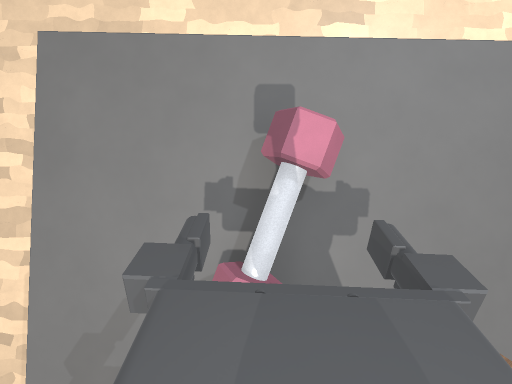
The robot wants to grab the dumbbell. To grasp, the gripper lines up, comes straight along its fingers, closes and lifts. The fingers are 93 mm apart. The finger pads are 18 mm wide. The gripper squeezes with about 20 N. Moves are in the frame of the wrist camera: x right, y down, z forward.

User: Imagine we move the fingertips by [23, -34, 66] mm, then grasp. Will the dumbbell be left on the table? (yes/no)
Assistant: yes

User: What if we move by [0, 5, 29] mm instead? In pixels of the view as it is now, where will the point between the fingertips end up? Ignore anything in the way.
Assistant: [284, 232]

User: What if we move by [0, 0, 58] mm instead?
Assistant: [280, 221]

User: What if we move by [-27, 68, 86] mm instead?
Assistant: [248, 292]

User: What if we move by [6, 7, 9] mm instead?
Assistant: [297, 241]
